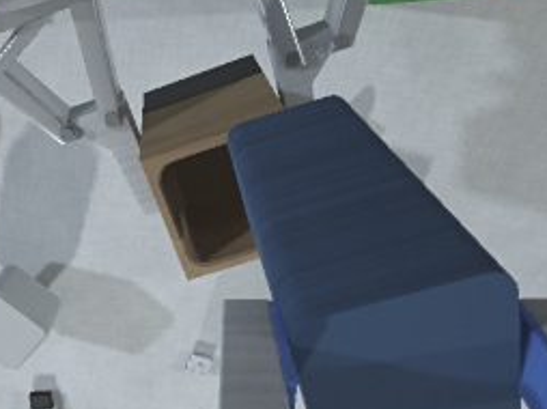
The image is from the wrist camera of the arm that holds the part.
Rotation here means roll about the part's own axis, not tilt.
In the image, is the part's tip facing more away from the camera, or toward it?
away

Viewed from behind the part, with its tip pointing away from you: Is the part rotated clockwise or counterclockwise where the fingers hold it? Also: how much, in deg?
counterclockwise, 17 degrees

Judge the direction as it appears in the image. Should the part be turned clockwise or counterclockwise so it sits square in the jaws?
clockwise

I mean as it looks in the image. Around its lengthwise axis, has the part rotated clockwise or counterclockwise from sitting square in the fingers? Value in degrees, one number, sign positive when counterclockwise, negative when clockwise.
17
